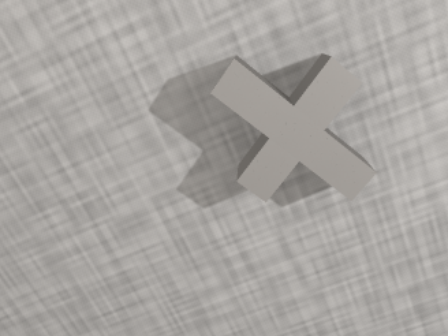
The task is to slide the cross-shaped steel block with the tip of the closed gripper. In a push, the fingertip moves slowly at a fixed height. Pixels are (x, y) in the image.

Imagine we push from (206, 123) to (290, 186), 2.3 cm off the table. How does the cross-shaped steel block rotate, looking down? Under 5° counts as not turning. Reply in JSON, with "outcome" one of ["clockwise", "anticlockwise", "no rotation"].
{"outcome": "anticlockwise"}
